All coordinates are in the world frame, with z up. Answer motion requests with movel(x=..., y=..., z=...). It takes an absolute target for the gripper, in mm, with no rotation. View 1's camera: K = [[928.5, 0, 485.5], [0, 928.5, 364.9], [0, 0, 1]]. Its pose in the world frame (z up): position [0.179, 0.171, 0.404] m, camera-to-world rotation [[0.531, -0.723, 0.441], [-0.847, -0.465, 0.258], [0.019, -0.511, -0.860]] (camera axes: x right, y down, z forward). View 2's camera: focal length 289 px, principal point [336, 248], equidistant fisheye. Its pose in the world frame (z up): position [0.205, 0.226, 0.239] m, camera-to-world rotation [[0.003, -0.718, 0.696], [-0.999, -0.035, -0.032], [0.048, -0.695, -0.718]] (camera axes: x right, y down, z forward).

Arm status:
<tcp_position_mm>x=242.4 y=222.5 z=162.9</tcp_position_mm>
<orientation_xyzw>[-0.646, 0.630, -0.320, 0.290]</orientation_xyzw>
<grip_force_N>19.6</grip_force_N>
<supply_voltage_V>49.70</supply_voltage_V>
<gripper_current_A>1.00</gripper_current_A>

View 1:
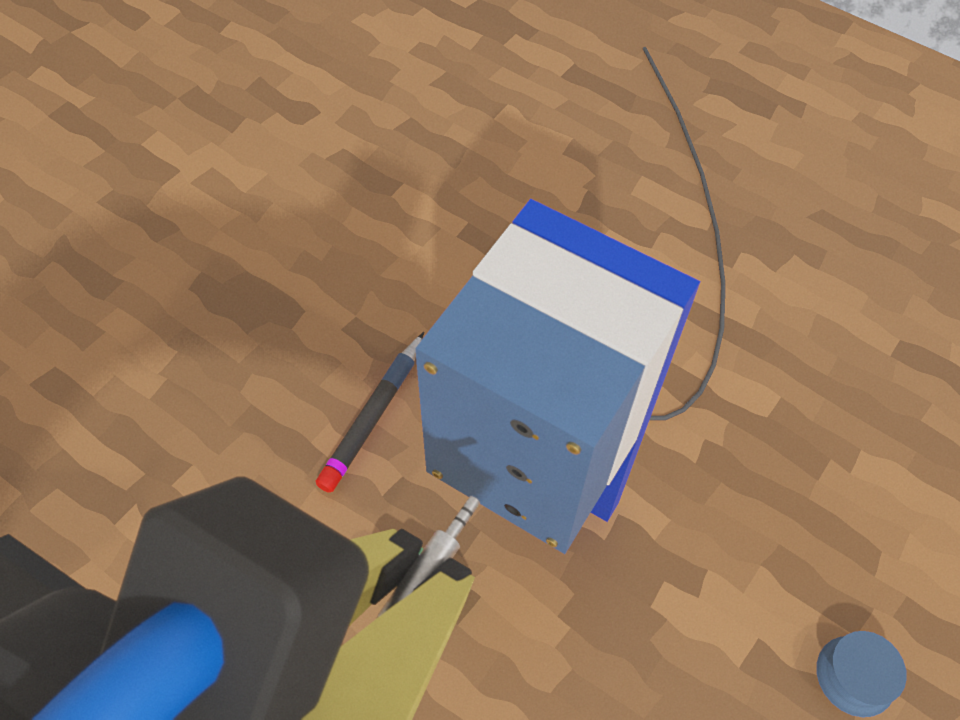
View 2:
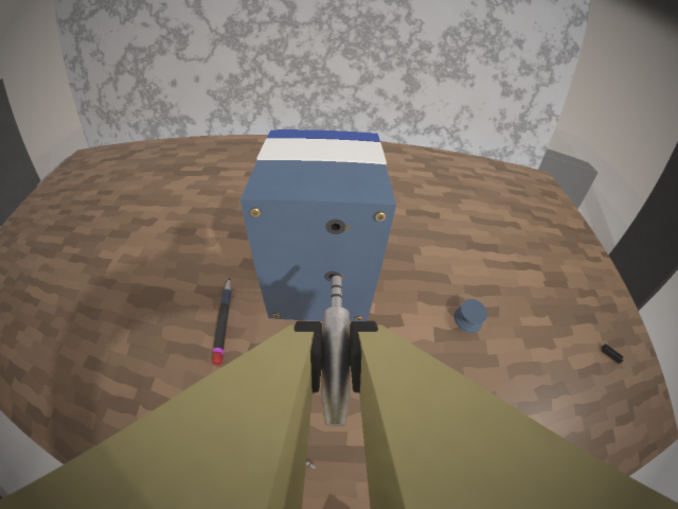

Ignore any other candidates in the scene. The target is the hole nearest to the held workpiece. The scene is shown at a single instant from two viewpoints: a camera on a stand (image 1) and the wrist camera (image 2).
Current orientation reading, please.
[-0.646, 0.630, -0.320, 0.290]
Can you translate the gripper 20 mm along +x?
movel(x=262.4, y=222.5, z=162.9)
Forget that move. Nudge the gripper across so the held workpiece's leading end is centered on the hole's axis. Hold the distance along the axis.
movel(x=242.4, y=222.9, z=162.6)
